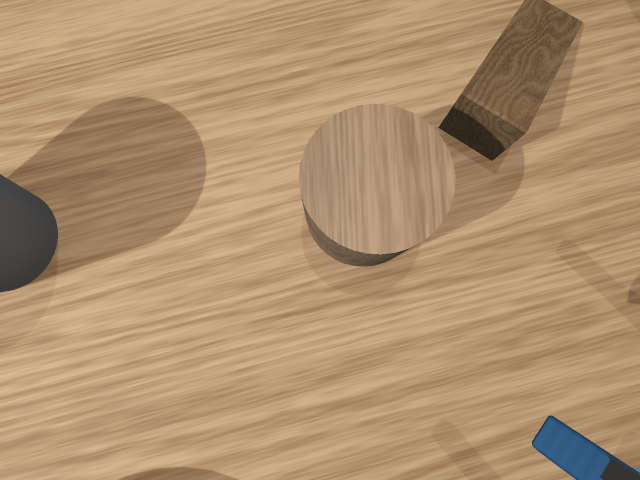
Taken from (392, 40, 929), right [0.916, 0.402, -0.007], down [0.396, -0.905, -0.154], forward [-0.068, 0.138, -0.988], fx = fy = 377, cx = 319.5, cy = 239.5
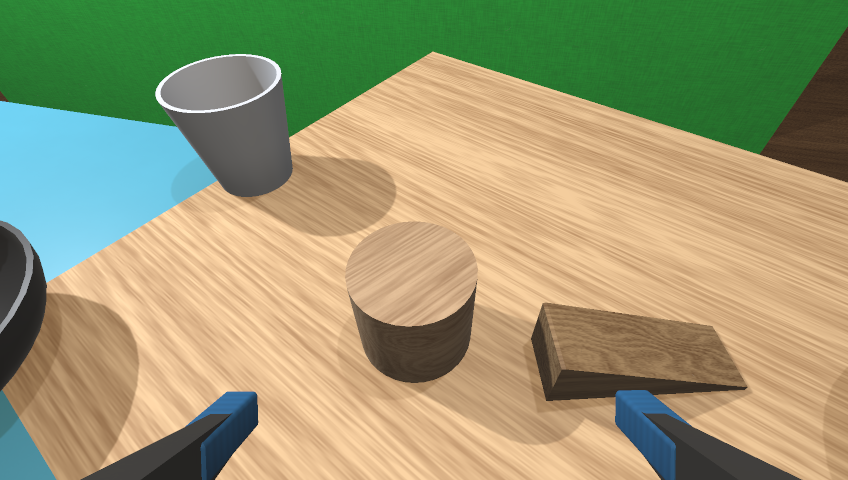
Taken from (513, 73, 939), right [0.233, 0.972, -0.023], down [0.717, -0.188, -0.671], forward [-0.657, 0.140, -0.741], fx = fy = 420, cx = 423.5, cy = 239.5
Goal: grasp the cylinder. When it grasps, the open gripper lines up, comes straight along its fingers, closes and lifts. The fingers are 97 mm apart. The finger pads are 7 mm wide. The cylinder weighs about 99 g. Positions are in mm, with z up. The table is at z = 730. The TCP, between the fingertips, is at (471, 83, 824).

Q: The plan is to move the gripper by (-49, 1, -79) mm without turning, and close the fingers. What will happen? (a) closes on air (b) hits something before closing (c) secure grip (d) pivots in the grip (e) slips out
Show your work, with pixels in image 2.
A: Open fingertips: (314, 370) and (512, 369)
Their height above the table: 15 mm
Way in: clear.
The fingers overlap it by 3 mm from their tips.
They meet a corner or a slope.
That's too steep for friction to hold.
Answer: e

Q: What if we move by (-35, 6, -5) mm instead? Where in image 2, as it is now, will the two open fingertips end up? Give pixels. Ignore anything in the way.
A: (282, 308) and (570, 306)

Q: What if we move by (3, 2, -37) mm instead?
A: (297, 456) and (588, 456)

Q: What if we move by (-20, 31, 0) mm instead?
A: (361, 321) and (671, 319)
